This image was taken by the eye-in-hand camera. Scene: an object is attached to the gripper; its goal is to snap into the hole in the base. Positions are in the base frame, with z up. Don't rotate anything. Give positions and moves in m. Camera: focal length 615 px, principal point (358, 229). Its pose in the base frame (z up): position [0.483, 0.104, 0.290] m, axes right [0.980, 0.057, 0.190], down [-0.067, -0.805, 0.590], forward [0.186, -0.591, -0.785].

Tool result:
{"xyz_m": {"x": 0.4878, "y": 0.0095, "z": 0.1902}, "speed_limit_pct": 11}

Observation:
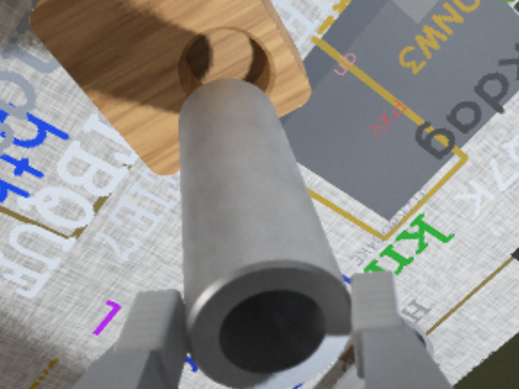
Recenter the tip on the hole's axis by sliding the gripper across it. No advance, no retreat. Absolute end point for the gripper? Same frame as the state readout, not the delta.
{"x": 0.4883, "y": 0.0106, "z": 0.1902}
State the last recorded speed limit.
11%
